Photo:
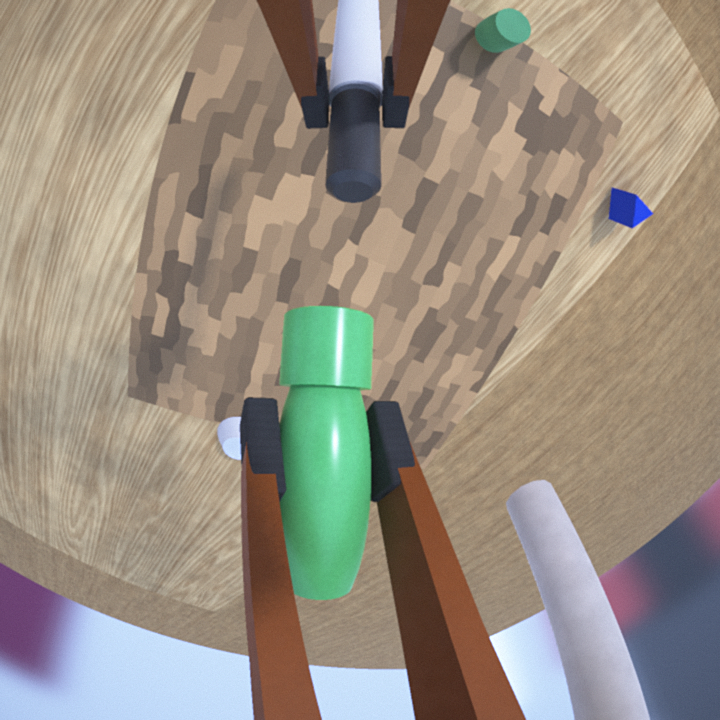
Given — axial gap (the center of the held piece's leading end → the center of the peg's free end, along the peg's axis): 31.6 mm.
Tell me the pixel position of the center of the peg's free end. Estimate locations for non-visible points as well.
(353, 192)
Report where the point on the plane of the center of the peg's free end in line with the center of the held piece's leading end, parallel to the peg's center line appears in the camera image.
(333, 193)
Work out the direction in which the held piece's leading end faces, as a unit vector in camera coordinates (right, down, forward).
[0.04, -0.99, 0.13]
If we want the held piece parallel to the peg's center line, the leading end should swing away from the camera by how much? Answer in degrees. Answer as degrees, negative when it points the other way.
+1
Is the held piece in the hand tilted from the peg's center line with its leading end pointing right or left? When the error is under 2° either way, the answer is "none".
none
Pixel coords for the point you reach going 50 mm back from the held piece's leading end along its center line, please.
(319, 548)
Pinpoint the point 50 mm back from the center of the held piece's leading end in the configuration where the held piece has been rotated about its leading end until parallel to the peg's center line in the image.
(325, 550)
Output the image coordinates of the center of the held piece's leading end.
(328, 317)
